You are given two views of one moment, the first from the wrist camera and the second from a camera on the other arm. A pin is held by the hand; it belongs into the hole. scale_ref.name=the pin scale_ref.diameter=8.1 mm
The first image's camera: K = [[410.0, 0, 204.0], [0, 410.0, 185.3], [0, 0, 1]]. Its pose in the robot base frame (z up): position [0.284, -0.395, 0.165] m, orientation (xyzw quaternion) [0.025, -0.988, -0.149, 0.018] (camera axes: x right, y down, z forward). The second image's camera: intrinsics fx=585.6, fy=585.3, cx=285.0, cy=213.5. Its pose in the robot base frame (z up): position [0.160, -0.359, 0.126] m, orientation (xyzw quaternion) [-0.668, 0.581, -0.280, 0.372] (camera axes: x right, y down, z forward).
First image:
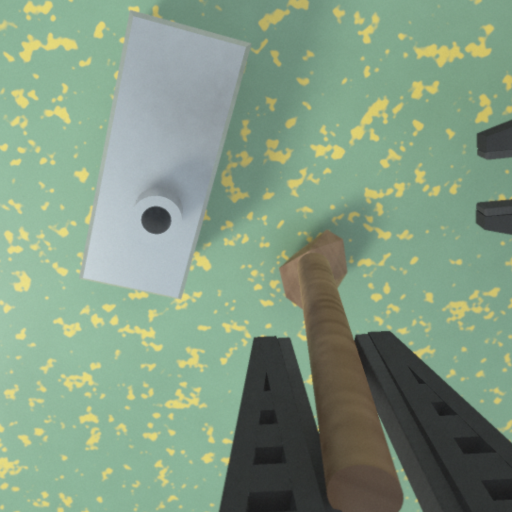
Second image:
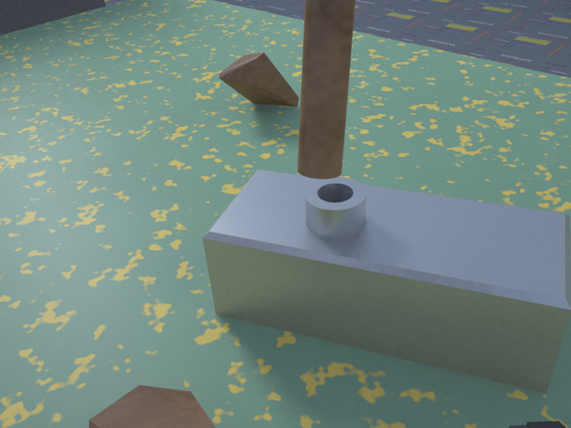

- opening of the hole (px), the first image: (156, 220)
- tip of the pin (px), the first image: (313, 267)
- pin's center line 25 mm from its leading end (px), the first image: (325, 320)
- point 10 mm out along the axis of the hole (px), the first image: (153, 232)
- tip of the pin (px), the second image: (319, 171)
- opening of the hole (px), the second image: (335, 192)
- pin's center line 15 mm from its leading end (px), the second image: (324, 88)
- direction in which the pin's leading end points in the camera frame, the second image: [-0.04, 0.91, 0.41]
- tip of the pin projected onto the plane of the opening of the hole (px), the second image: (323, 300)
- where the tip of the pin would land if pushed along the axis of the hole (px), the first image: (286, 220)
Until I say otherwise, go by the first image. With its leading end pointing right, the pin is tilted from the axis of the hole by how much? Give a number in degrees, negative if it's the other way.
10.1
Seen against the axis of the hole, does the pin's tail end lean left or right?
left
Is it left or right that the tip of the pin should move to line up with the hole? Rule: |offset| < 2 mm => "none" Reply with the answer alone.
left
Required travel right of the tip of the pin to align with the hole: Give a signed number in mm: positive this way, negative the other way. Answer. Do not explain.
-41.7
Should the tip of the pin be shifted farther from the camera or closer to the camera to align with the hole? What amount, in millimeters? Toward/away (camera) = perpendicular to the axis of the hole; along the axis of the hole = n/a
8.0 mm closer
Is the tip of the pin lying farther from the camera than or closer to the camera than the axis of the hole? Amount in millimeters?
8.0 mm farther
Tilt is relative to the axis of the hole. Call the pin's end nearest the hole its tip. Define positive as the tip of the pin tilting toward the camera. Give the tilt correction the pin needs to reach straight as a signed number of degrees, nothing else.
6.1
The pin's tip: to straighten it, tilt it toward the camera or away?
Toward, by 6.1°.
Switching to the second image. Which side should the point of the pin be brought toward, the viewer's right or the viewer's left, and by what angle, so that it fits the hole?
The viewer's right, 4.8°
